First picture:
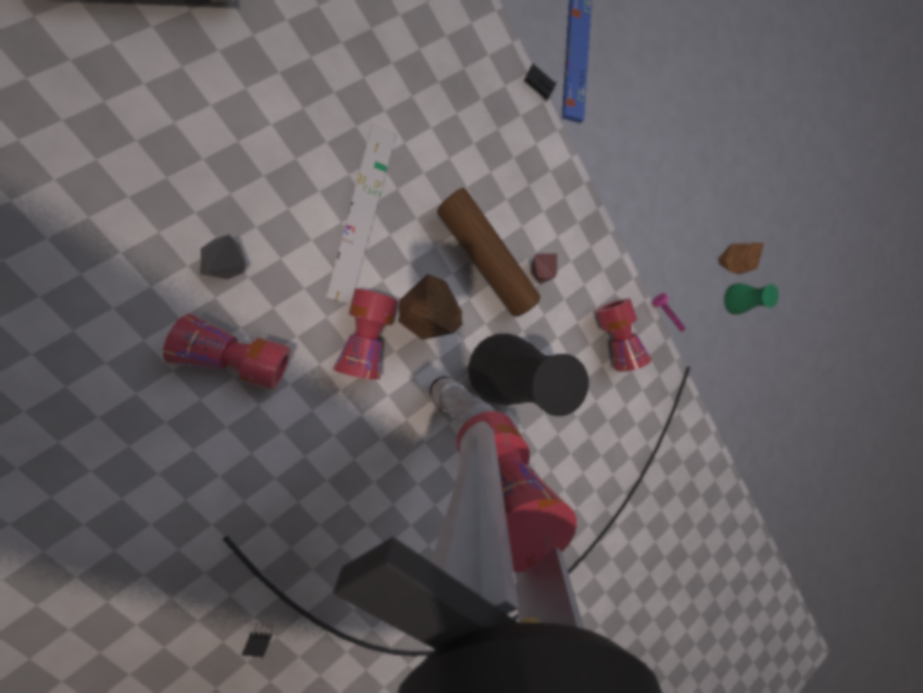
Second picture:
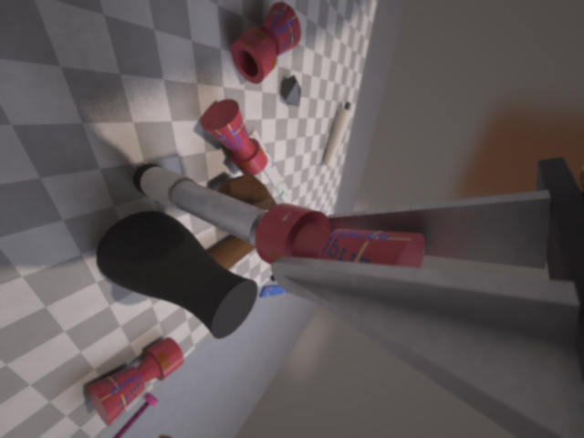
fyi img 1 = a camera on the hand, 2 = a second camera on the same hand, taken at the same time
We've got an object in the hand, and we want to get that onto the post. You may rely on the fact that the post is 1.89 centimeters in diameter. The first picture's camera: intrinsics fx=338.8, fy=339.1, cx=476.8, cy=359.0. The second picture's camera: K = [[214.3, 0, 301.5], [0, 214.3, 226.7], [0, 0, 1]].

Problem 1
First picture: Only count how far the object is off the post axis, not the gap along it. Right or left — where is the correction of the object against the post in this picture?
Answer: Right
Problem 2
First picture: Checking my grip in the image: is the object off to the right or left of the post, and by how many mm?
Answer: Left, 2 mm
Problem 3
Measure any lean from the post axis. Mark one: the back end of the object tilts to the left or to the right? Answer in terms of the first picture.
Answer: left
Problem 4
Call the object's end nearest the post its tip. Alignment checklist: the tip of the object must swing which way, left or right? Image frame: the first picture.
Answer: left
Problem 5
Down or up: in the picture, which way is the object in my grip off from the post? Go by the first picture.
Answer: down
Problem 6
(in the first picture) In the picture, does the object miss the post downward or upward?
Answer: It misses downward in the picture.
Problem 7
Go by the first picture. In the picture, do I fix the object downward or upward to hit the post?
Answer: Fix it upward in the picture.
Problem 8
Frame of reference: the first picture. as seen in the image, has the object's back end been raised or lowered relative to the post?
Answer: it's been lowered.
